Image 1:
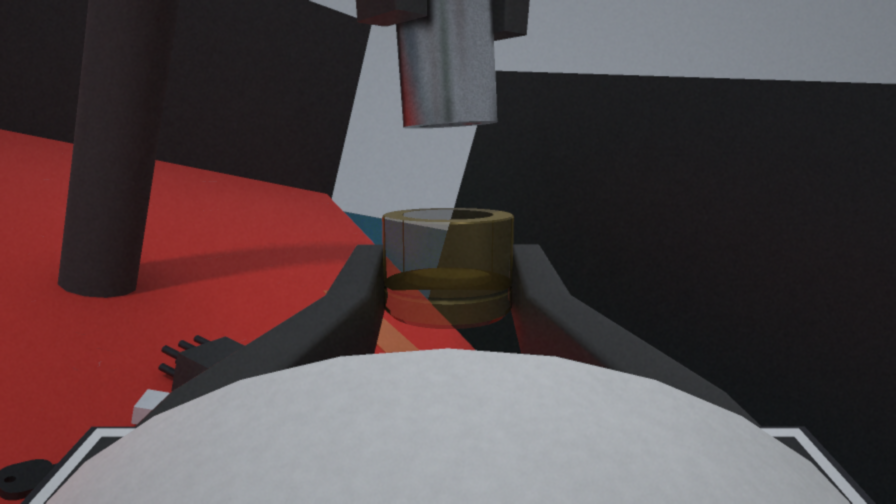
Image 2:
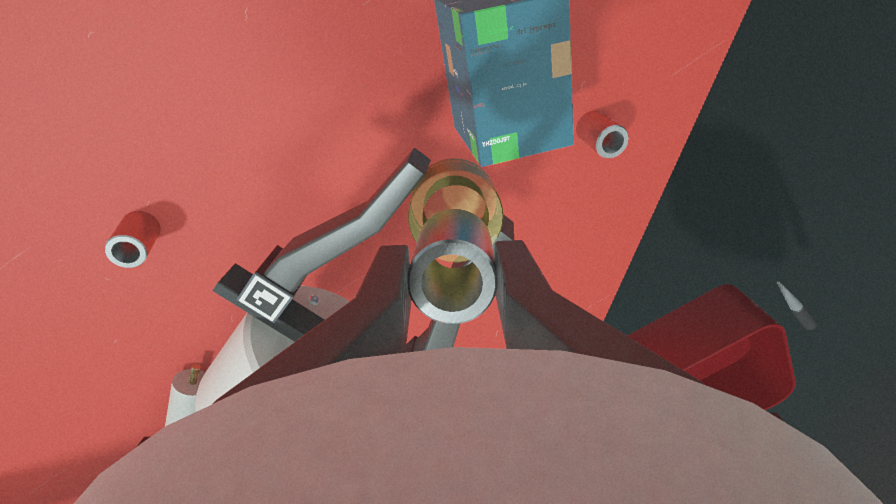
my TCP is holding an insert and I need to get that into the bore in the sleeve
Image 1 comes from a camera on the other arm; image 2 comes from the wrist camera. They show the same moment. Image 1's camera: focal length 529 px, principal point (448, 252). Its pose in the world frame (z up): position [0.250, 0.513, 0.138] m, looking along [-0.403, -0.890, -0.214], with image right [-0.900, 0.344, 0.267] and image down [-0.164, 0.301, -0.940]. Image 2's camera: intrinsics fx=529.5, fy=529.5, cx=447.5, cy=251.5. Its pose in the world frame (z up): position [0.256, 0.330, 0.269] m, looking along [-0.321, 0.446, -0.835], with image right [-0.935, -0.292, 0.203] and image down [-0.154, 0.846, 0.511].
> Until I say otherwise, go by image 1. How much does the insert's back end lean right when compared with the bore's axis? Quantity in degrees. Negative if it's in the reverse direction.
-3
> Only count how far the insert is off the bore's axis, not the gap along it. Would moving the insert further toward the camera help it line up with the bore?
No
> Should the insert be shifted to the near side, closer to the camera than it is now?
No
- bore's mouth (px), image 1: (447, 214)
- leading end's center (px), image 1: (450, 125)
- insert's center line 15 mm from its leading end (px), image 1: (446, 56)
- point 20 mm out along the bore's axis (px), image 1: (447, 128)
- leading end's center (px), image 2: (454, 244)
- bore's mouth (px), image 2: (455, 218)
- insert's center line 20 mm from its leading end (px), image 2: (453, 267)
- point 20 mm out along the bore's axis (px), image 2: (457, 237)
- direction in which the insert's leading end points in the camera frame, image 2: [0.03, -0.31, 0.95]
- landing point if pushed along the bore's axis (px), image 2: (453, 224)
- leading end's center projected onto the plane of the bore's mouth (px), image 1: (450, 215)
